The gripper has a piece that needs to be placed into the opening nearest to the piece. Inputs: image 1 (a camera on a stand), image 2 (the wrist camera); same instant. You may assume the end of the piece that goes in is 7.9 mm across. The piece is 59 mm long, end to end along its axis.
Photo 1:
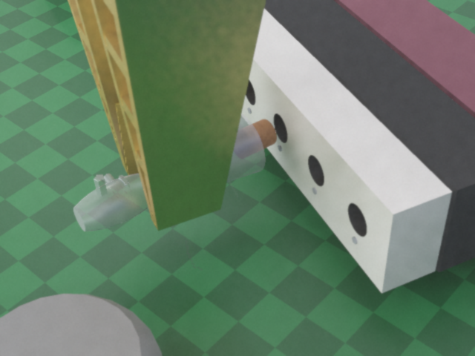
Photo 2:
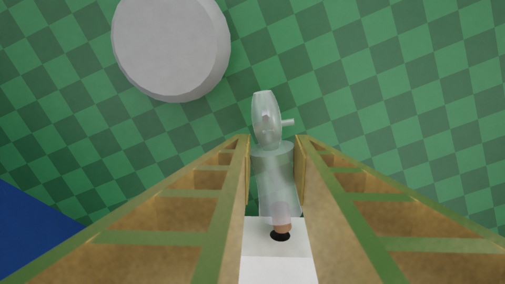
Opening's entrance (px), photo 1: (280, 128)
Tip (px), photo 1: (268, 131)
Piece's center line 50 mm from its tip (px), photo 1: (112, 204)
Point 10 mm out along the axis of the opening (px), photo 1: (248, 138)
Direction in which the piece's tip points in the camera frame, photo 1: [0.83, -0.40, 0.40]
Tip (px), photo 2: (282, 228)
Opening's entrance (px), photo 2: (280, 235)
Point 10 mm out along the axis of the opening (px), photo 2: (280, 215)
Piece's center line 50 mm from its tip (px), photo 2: (266, 116)
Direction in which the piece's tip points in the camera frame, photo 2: [0.16, 0.94, 0.30]
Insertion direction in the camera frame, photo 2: [-0.01, 0.95, 0.31]
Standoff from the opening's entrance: 3.1 mm
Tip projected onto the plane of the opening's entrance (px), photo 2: (282, 234)
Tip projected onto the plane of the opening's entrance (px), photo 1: (278, 128)
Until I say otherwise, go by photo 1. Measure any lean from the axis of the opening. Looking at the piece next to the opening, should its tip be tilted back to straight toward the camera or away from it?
Its tip should be tilted back toward the camera.
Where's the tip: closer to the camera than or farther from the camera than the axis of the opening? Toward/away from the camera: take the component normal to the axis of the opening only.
Farther
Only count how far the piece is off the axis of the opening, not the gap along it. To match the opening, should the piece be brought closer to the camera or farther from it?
Closer
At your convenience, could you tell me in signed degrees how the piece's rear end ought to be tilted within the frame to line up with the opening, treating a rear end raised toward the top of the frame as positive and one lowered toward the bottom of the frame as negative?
+6°
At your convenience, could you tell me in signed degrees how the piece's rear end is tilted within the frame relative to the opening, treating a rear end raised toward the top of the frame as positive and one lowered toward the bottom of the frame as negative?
-6°
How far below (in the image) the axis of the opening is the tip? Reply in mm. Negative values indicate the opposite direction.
-0.2
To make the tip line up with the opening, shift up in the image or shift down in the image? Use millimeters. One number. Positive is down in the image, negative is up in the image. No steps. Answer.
0.2
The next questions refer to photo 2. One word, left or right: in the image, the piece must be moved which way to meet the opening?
left
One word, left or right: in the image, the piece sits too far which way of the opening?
right
